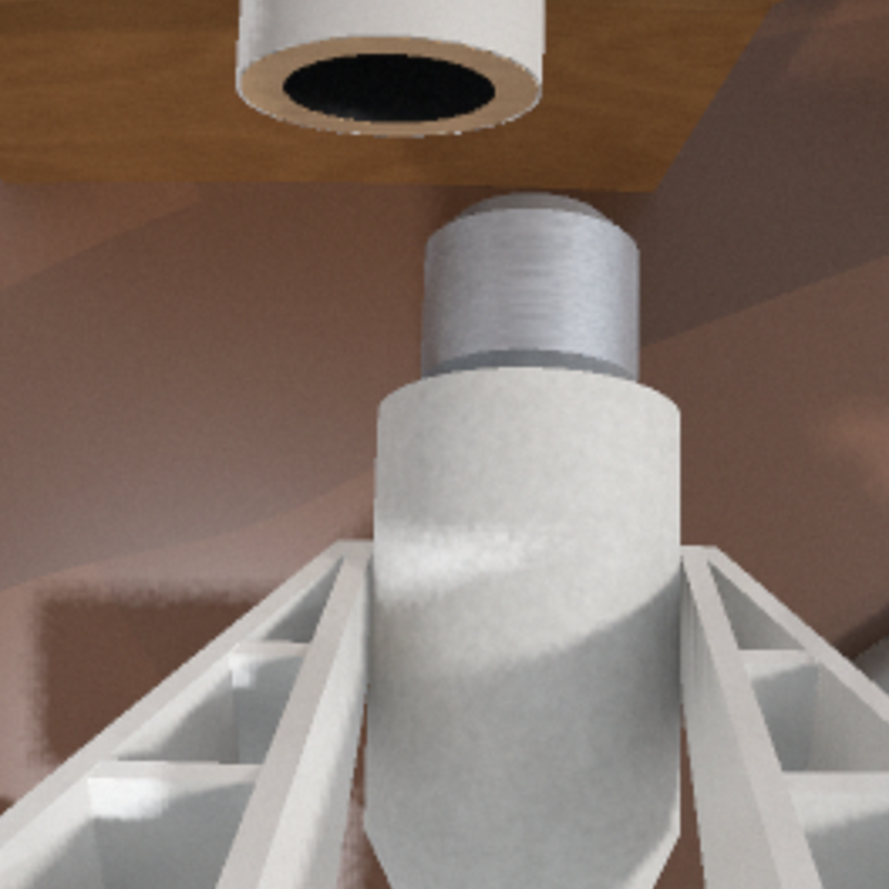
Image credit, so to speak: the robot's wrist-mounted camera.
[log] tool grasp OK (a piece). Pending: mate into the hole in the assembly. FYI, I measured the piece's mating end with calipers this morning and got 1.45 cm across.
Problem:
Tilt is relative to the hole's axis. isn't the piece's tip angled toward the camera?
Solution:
no
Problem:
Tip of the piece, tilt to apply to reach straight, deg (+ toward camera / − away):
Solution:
10.5°
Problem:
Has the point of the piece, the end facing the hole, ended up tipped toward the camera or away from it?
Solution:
Away from it
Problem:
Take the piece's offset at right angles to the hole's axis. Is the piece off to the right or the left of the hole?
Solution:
It's off to the right.
